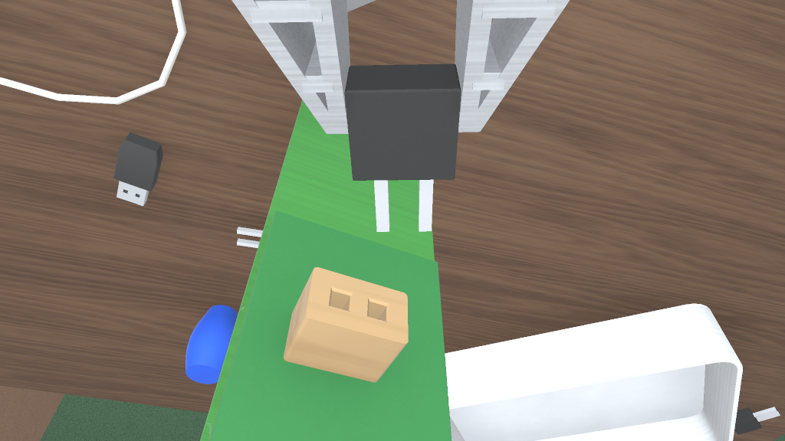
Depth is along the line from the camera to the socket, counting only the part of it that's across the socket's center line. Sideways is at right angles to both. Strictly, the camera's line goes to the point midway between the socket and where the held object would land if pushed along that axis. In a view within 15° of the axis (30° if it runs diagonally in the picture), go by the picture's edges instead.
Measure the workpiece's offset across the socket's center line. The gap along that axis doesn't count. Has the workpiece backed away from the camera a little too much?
Yes
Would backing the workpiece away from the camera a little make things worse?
Yes
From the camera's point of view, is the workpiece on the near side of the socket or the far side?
The far side.
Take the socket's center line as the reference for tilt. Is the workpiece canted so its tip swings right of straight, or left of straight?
Right
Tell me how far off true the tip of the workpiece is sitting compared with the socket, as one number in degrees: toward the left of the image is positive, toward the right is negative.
-23°
